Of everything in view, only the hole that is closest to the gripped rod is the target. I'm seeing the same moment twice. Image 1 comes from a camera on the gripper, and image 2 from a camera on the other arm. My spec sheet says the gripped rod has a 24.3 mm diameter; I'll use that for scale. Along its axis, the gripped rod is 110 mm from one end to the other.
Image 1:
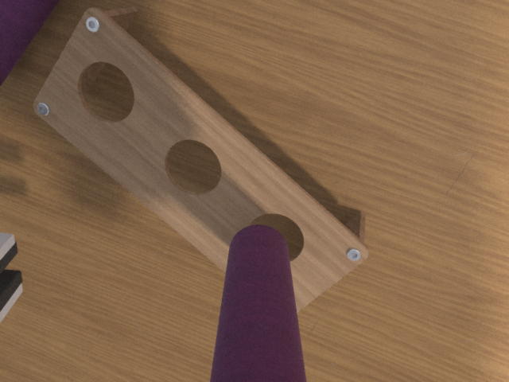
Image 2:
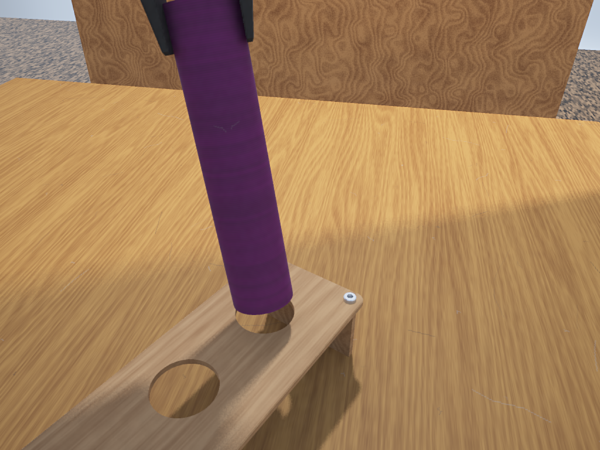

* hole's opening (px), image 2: (264, 311)
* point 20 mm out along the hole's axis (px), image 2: (263, 275)
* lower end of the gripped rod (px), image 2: (263, 297)
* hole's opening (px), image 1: (275, 239)
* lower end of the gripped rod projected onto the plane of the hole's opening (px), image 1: (264, 237)
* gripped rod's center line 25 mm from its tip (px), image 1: (258, 281)
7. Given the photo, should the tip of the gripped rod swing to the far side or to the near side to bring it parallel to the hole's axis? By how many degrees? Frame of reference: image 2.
far side, 13 degrees
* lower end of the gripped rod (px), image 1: (258, 252)
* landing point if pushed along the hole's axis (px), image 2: (264, 319)
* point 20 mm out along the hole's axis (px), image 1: (265, 265)
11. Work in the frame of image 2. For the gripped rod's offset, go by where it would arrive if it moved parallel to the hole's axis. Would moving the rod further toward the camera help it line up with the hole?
No
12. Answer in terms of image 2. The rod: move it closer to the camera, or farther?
Farther
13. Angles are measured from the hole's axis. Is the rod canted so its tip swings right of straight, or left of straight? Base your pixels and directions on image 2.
Right
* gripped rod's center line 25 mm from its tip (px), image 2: (251, 241)
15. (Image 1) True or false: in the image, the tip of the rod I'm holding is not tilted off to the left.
False
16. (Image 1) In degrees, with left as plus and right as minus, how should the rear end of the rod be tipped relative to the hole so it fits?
+9°
